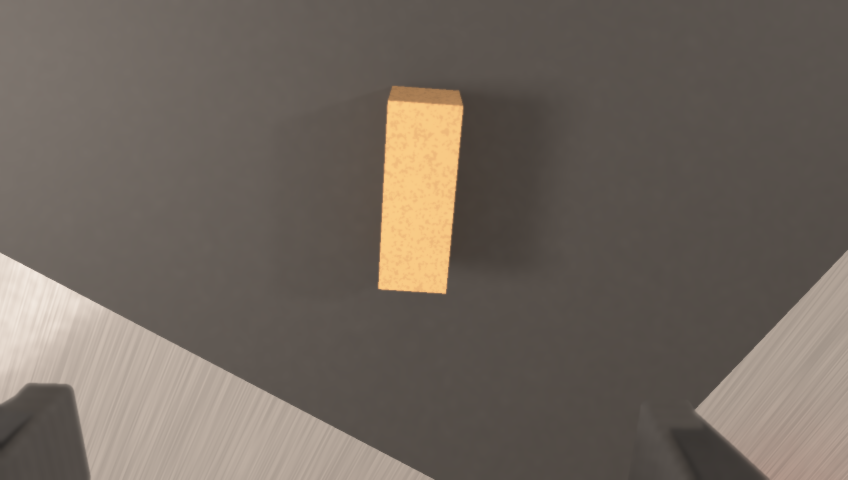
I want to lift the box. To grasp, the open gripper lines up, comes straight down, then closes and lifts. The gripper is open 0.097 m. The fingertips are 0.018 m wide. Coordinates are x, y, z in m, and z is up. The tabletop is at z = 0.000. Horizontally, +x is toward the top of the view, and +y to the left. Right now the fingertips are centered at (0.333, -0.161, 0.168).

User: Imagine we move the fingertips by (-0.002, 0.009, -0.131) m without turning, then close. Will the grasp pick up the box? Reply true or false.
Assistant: false

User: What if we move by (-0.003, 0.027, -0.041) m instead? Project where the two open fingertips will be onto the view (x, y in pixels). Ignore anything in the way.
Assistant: (56, 331) and (468, 342)

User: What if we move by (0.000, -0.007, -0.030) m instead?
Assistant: (179, 345) and (624, 357)
